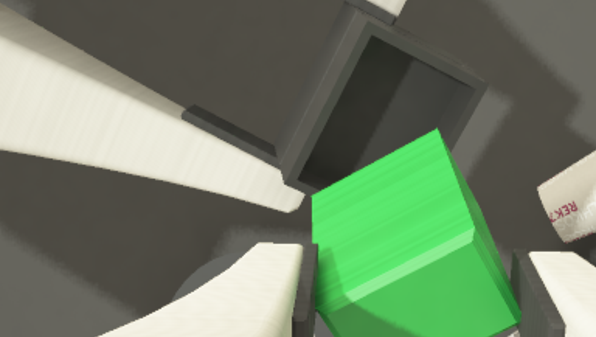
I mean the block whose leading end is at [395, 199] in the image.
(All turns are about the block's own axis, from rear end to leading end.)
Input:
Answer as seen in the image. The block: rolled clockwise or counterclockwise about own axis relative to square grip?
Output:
counterclockwise

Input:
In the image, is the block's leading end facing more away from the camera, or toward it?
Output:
away
